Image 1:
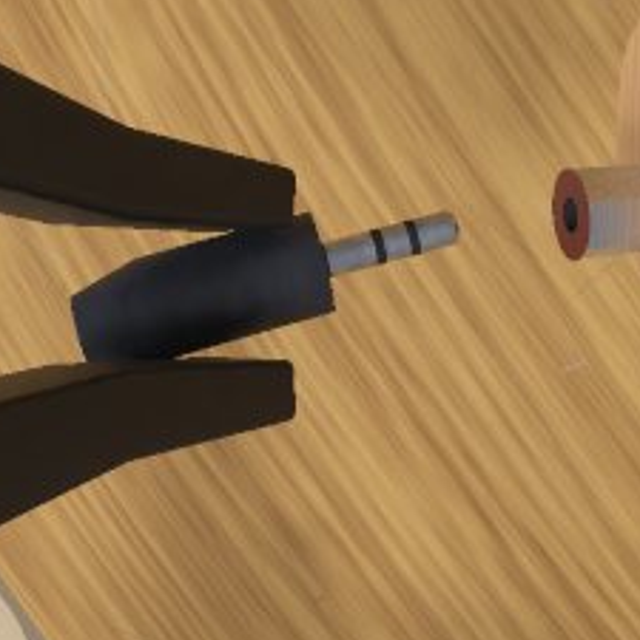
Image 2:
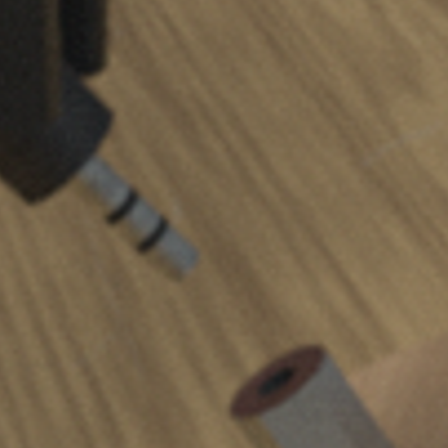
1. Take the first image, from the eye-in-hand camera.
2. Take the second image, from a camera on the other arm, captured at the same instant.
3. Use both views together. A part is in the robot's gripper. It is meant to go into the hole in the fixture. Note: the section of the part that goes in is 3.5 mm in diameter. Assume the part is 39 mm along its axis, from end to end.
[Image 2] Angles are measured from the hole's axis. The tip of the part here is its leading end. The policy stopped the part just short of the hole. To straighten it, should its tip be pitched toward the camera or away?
Its tip should be pitched toward the camera.

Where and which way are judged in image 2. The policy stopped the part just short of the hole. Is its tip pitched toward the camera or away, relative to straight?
Its tip is pitched away from the camera.

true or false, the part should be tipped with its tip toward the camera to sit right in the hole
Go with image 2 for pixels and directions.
true

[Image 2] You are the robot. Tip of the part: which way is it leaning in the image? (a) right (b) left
a

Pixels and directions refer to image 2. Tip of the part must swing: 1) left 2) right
1

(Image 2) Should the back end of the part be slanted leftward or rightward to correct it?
It should be slanted rightward.
